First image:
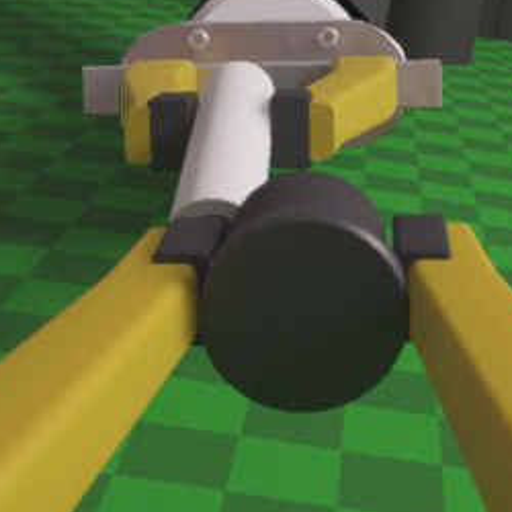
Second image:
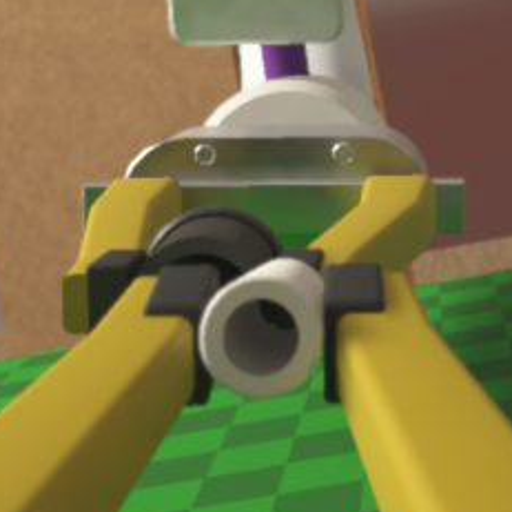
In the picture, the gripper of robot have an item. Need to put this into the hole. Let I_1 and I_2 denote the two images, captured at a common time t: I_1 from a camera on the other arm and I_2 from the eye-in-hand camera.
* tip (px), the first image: (213, 241)
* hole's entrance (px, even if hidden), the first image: (307, 247)
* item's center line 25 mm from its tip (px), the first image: (226, 167)
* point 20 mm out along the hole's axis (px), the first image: (308, 203)
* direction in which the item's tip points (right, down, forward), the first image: [0.08, 0.33, -0.94]
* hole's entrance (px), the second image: (201, 308)
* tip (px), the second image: (285, 302)
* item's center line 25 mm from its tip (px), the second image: (277, 314)
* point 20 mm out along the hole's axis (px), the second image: (185, 339)
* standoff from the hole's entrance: 0.11 cm
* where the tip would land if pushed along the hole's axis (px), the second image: (285, 301)
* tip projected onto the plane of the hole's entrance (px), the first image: (212, 243)

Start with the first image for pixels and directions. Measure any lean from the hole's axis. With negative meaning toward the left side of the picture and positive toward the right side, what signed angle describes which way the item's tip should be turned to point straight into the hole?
-2°

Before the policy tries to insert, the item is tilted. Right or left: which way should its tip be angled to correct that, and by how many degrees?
Left, 2 degrees

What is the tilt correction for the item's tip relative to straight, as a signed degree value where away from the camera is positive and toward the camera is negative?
-8°

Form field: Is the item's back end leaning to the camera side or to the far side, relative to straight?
The back end leans 8° to the camera side.
